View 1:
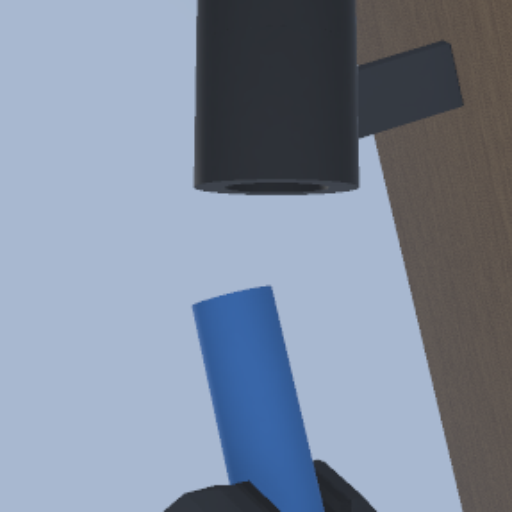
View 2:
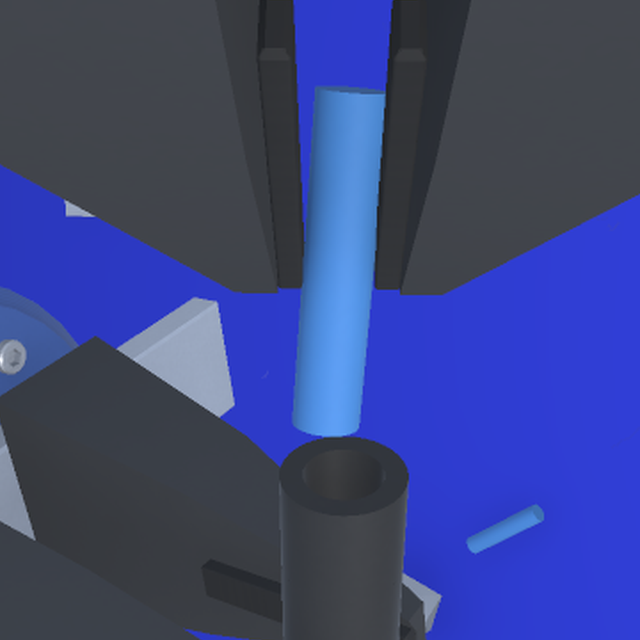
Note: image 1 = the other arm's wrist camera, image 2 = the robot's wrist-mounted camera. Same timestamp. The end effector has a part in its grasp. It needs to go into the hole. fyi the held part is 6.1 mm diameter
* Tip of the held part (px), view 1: (231, 296)
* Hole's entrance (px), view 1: (276, 187)
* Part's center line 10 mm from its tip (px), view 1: (263, 436)
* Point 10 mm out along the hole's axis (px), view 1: (276, 324)
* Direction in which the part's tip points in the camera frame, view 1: [-0.24, -0.93, 0.29]
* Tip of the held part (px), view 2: (325, 423)
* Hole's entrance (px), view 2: (343, 474)
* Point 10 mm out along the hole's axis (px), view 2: (345, 388)
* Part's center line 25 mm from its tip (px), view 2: (348, 141)
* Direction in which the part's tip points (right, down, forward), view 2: [-0.07, 0.93, 0.37]
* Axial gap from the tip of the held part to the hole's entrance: 8.0 mm
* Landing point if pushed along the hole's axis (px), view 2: (325, 492)
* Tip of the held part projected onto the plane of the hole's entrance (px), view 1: (232, 187)
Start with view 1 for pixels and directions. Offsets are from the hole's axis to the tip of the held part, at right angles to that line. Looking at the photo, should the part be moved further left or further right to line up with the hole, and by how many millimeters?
Further right, 3.3 mm
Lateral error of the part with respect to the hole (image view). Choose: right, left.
Left
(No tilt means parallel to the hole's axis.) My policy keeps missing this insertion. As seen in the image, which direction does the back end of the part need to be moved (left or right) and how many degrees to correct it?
Left, 14 degrees
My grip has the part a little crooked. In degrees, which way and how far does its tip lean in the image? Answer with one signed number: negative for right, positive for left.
14°
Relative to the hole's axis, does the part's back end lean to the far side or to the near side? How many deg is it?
Near side, 4°
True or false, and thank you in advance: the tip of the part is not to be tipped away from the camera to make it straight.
True
